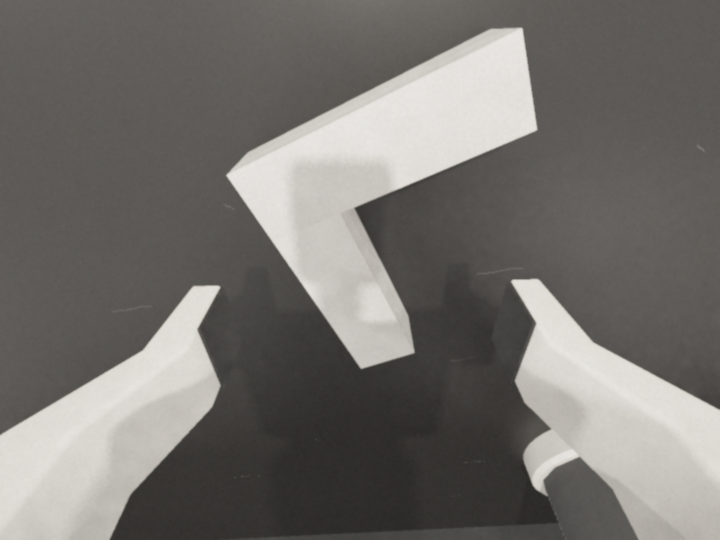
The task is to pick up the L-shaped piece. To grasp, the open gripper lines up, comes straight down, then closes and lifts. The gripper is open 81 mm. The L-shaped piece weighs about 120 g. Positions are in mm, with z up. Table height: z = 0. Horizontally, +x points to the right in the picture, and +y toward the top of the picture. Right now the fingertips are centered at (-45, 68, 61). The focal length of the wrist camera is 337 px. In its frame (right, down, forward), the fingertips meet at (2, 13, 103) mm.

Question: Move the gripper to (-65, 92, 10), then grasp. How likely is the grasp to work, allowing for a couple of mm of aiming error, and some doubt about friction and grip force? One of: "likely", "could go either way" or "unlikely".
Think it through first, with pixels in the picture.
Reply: Open fingertips: (209, 182) and (417, 177)
Their height above the table: 10 mm
Way in: a finger hits the L-shaped piece at (429, 160).
Answer: unlikely

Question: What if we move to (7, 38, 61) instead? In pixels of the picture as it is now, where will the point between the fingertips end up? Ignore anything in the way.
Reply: (509, 375)

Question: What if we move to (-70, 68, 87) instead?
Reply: (262, 387)
